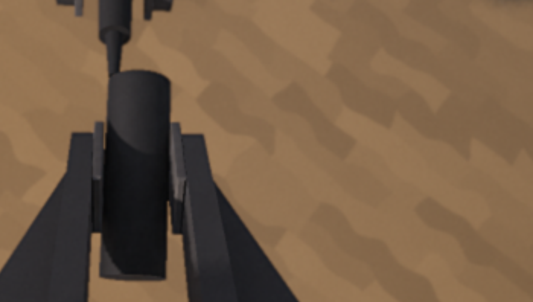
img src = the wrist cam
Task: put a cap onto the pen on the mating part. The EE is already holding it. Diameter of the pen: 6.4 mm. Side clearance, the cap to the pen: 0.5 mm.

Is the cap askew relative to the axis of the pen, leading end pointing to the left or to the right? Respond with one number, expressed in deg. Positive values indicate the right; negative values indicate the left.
2

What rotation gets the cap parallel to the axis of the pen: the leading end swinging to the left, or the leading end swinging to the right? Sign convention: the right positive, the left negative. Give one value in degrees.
-2

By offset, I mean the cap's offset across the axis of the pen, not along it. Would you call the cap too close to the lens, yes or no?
Yes

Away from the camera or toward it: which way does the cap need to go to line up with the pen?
away

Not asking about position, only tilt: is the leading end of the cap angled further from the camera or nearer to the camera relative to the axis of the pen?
nearer

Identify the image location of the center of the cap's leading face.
(139, 81)

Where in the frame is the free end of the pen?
(113, 76)

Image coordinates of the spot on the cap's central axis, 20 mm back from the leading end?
(135, 201)

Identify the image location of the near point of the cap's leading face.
(140, 68)

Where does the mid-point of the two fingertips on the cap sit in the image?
(136, 148)

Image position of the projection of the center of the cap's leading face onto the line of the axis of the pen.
(113, 84)

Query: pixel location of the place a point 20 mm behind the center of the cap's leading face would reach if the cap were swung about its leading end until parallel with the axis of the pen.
(139, 190)

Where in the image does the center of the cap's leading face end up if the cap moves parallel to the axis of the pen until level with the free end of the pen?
(139, 73)

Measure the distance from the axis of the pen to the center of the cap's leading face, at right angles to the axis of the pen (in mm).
4.4 mm
